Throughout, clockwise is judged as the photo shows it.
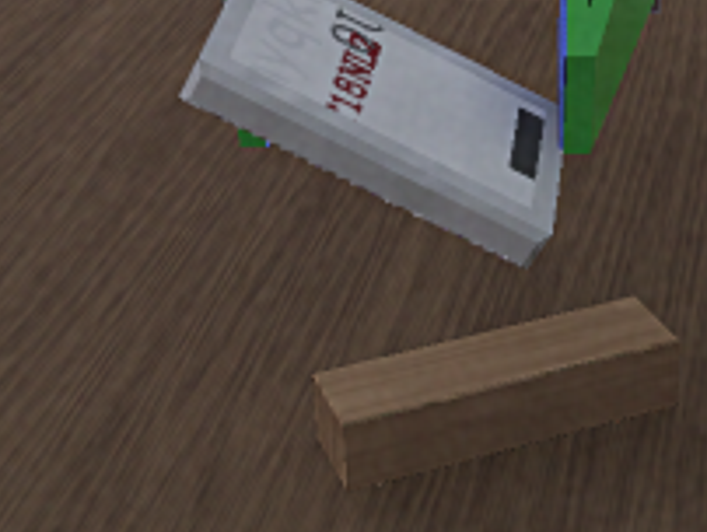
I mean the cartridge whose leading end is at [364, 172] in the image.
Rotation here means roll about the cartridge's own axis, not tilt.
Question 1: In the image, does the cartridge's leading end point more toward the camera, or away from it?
toward

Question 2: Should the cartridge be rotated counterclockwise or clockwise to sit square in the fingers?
counterclockwise

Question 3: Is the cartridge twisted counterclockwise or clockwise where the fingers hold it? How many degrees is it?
28° clockwise
